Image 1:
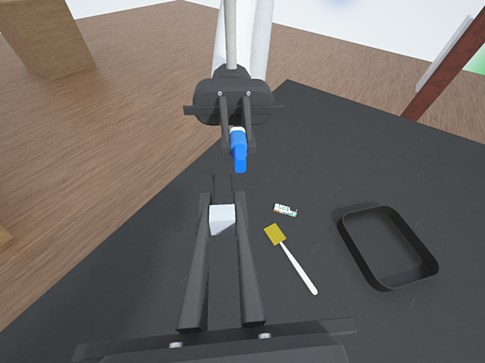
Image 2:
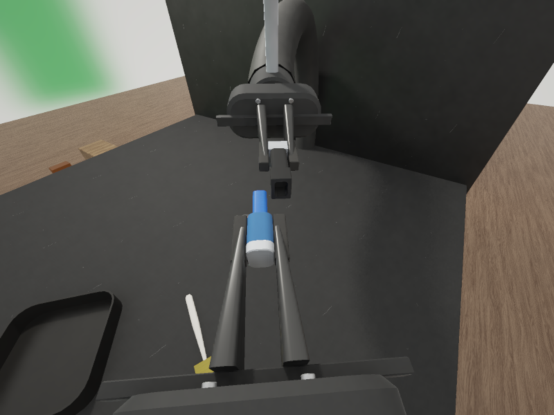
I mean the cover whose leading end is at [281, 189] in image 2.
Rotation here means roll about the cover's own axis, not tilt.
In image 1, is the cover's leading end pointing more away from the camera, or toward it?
away
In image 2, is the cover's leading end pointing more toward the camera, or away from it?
toward
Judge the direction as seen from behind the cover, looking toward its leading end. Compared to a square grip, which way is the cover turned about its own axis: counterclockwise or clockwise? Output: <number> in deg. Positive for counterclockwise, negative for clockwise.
0
